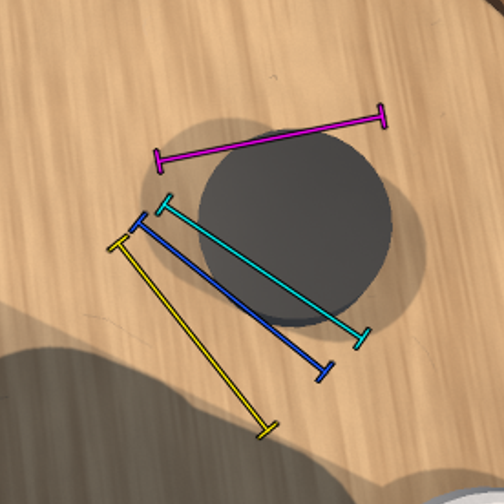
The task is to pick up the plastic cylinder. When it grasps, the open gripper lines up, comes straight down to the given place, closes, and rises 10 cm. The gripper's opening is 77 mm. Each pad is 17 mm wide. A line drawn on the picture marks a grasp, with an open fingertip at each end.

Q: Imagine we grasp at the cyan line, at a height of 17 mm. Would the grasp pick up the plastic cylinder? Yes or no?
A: Yes
